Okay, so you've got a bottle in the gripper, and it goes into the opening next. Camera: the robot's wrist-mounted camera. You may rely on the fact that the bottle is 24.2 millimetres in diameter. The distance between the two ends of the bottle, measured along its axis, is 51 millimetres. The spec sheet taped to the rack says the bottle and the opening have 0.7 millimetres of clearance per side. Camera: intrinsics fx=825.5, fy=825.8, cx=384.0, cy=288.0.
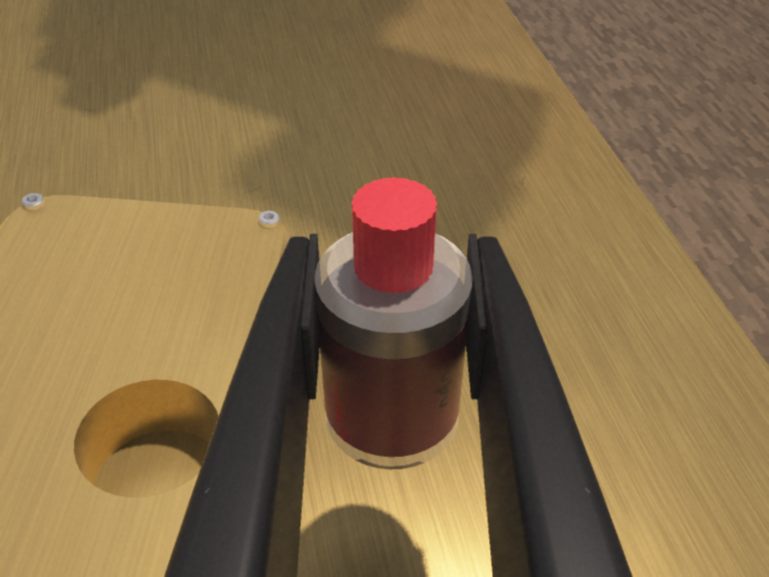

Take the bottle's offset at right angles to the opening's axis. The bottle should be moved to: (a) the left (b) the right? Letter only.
a
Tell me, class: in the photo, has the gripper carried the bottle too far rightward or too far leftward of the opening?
It has carried it too far rightward.
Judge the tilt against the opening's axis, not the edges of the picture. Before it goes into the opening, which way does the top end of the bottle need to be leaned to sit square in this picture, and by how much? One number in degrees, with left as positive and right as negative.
-3°
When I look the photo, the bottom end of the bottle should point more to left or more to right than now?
left
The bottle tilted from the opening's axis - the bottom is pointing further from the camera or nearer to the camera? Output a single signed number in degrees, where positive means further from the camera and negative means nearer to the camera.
-1
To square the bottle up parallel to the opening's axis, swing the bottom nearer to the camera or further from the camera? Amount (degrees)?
1° further
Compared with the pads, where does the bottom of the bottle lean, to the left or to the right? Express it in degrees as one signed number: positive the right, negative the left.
0
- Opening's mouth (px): (148, 434)
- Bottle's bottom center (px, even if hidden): (392, 419)
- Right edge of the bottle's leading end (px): (445, 413)
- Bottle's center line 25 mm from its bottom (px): (393, 326)
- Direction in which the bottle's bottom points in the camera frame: [0.00, 0.72, 0.69]
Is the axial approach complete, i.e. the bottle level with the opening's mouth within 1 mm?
Yes
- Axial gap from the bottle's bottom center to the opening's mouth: 0.7 mm
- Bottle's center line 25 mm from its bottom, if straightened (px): (401, 327)
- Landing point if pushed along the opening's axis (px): (391, 422)
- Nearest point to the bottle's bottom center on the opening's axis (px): (147, 432)
